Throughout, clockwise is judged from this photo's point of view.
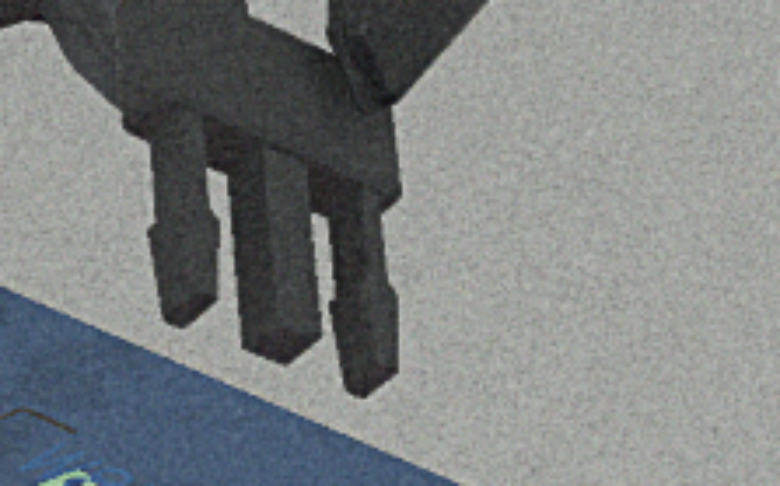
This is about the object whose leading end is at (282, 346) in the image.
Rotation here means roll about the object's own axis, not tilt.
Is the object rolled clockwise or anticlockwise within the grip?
Anticlockwise
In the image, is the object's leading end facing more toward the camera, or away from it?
Toward
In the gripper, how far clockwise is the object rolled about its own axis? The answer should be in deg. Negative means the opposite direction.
-31.2
